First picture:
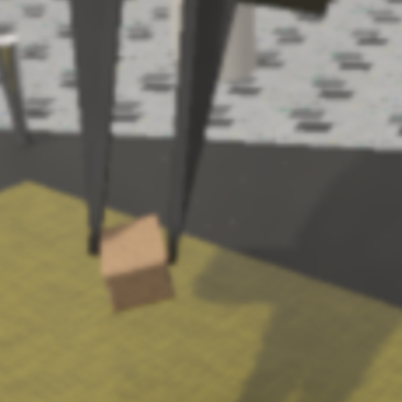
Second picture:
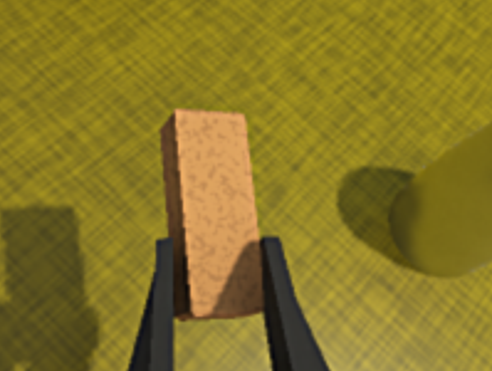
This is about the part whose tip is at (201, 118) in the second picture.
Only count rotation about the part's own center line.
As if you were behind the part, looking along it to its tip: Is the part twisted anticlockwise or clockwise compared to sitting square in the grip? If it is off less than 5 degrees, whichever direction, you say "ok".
clockwise
